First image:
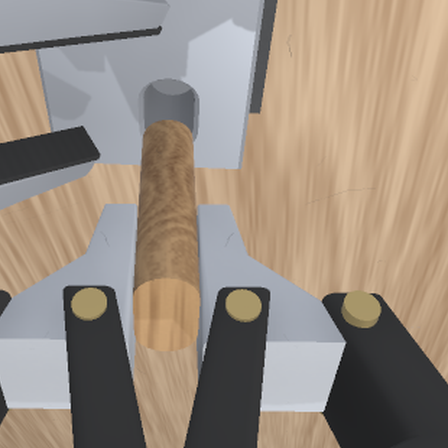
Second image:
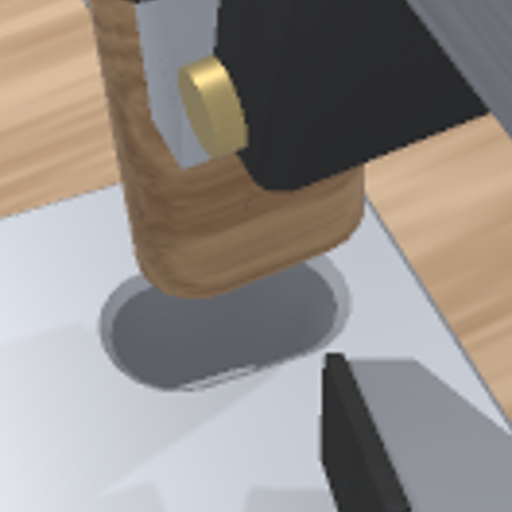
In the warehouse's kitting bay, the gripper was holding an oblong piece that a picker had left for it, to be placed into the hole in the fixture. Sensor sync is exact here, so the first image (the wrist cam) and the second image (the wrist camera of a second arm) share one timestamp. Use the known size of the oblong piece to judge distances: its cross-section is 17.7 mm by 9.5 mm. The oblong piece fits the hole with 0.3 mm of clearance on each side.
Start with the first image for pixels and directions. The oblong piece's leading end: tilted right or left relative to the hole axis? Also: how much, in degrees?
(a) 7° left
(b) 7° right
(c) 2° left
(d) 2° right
c
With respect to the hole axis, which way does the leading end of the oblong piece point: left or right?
left
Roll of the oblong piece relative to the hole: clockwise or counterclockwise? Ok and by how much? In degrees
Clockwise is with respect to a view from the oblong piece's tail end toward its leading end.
0°
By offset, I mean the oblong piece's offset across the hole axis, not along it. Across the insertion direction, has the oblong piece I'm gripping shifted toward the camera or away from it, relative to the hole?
It has shifted away from the camera.
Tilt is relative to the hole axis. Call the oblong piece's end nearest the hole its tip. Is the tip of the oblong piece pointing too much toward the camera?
No
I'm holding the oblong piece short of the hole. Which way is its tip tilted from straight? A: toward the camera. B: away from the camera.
B
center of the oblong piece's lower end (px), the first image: [167, 156]
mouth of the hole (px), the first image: [168, 116]
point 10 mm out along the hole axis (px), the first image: [166, 153]
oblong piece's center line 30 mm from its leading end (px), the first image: [166, 284]
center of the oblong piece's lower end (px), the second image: [249, 227]
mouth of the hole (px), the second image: [225, 312]
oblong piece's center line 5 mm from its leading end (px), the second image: [245, 182]
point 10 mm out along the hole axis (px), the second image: [234, 229]
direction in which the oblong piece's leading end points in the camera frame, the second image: [0.13, 0.56, 0.82]
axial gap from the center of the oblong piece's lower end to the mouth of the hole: 9 mm
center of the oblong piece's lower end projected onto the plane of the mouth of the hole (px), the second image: [240, 304]
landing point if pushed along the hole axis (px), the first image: [170, 121]
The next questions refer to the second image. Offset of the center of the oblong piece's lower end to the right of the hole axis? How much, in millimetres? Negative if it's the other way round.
+1
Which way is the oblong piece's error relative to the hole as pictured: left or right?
Right
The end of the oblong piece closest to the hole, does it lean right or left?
It leans right.
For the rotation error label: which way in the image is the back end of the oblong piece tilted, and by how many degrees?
Left, 8°
